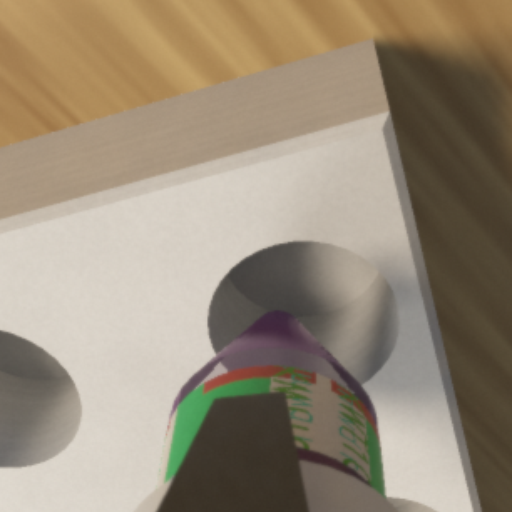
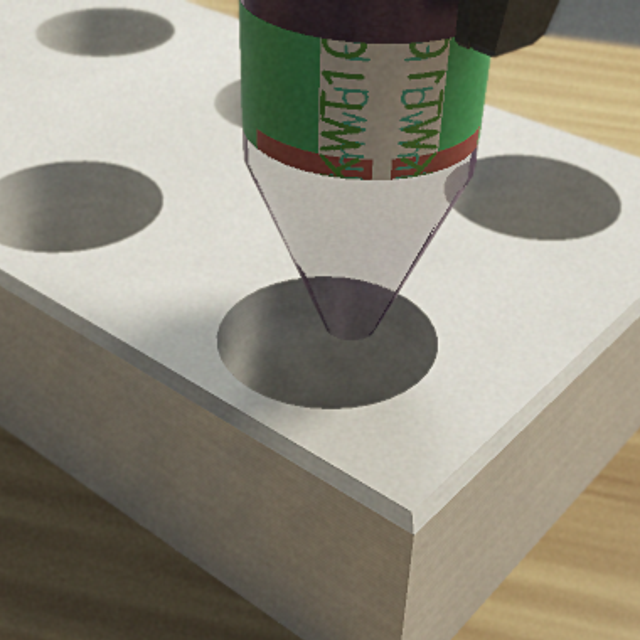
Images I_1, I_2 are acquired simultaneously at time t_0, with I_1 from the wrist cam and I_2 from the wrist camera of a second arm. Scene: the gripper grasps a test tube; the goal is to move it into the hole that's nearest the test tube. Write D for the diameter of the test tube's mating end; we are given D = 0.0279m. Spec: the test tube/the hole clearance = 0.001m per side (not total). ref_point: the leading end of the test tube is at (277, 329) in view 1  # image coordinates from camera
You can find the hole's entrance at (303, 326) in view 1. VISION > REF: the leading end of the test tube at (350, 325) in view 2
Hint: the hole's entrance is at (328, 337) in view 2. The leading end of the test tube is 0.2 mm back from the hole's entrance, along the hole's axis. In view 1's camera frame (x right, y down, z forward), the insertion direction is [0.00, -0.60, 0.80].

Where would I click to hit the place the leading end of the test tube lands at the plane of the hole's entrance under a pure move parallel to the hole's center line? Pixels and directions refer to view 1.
(278, 328)
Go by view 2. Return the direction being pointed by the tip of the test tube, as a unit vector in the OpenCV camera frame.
[-0.05, 0.76, 0.65]
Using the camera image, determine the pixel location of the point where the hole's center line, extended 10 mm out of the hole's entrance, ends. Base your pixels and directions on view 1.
(304, 364)
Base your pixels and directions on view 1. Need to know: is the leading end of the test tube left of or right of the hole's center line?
Left
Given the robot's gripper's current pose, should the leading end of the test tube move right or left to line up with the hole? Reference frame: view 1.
Right
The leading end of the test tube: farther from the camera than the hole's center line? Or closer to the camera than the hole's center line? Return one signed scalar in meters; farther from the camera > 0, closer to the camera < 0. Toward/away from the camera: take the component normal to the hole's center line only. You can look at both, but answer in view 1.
0.0004
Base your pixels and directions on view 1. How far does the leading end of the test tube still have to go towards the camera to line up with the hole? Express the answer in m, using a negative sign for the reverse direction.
0.0004
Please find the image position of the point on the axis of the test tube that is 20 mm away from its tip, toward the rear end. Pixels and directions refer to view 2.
(357, 193)
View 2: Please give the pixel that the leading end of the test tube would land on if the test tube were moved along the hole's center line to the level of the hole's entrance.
(350, 326)
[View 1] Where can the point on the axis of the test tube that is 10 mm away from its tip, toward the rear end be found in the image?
(276, 367)
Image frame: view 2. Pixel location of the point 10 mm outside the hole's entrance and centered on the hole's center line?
(329, 274)
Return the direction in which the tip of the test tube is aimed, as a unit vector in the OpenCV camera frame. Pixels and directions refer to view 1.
[0.01, -0.60, 0.80]
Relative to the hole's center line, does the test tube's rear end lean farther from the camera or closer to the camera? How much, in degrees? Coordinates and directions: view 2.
0°
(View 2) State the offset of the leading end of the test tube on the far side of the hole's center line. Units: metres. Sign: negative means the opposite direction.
0.0027
